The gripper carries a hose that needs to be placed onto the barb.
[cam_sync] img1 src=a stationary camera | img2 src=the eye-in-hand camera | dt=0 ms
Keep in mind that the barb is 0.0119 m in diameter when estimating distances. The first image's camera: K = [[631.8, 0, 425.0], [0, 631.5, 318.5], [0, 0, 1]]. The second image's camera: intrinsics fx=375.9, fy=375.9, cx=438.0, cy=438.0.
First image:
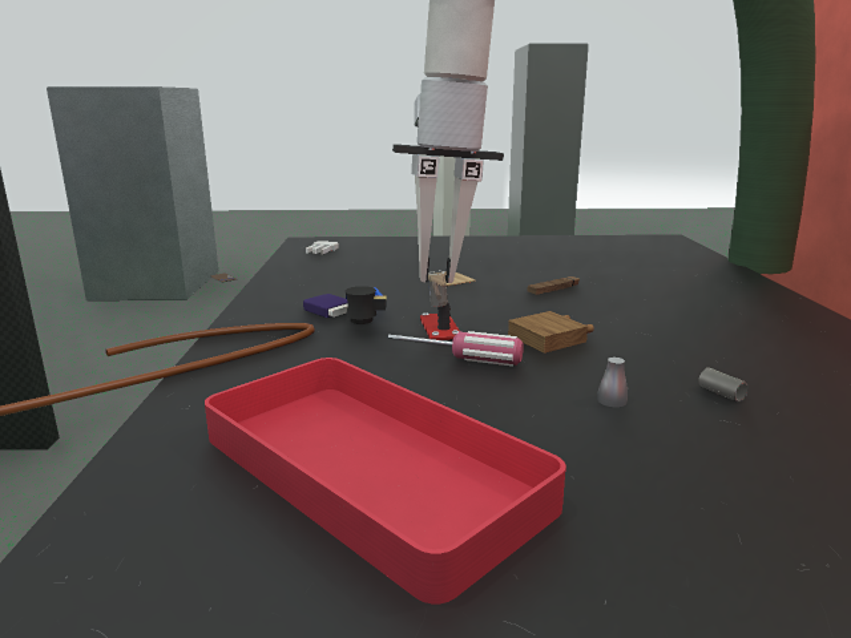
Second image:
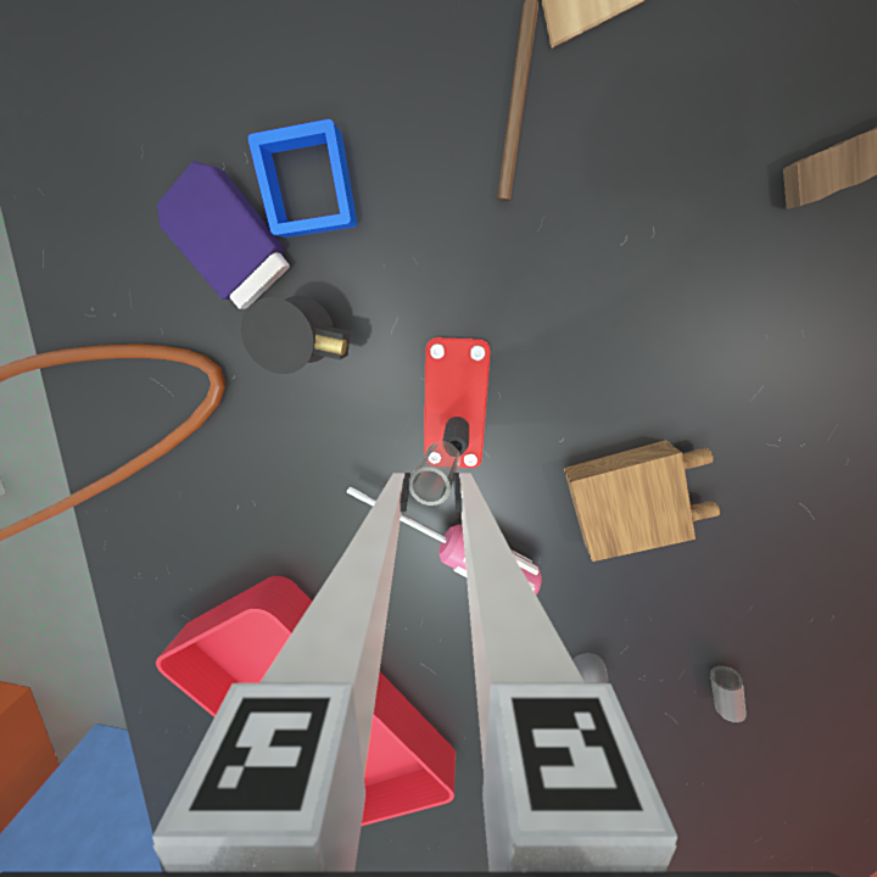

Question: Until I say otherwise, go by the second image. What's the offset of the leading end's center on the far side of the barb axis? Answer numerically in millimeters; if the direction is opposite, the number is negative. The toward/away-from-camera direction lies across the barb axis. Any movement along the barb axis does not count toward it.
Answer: 5

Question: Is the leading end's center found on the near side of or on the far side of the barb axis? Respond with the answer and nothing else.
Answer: far side

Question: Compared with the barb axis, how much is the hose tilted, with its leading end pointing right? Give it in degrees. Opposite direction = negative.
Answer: 6

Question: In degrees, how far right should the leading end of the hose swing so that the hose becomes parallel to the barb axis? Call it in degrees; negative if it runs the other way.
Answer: -6

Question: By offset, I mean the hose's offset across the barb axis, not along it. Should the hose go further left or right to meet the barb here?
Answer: right

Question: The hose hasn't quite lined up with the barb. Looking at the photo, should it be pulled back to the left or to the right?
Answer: It should be pulled back to the right.

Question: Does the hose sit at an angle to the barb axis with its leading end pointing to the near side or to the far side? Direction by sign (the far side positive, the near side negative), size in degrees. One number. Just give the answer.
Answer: 3

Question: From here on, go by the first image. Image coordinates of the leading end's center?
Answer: (439, 304)

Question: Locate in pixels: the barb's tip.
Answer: (444, 303)

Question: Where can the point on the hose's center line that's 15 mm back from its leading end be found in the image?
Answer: (437, 287)

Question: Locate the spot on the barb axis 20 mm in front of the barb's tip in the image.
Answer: (444, 281)

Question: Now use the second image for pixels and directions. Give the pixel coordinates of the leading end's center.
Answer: (442, 457)

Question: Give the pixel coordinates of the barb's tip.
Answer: (455, 447)

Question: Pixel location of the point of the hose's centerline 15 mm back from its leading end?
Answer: (436, 471)

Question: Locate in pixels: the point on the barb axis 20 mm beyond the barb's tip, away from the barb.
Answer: (452, 468)

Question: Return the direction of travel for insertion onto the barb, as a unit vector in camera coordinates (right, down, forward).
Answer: [0.09, -0.37, 0.92]

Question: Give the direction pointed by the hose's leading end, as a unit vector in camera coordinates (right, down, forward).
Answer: [0.18, -0.32, 0.93]

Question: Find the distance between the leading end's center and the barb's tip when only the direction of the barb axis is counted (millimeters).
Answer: 1

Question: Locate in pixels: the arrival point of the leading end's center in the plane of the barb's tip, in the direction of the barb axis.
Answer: (442, 456)

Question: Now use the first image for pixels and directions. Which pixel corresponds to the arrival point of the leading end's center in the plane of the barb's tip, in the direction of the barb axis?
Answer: (439, 305)
